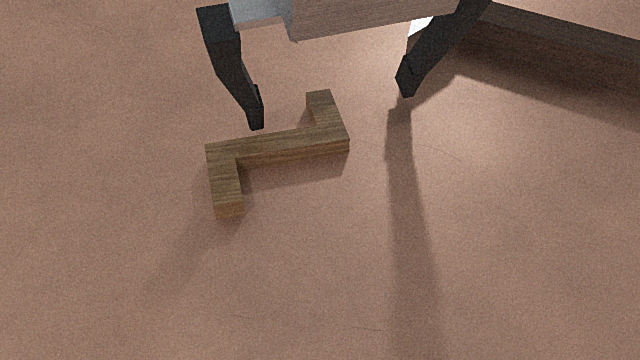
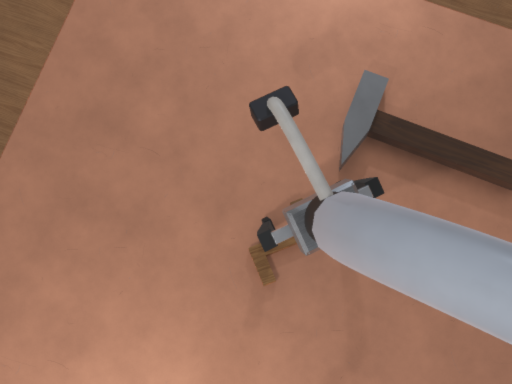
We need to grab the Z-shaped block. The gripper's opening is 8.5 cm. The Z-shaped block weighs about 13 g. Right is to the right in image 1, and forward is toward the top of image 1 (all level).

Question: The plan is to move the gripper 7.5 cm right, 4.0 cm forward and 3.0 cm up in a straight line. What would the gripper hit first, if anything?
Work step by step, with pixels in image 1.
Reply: Path of the gripper's tip: [331, 102] to [457, 18]
Height above the table: 0.8 cm to 3.8 cm
Nothing is in the way.
Answer: Nothing
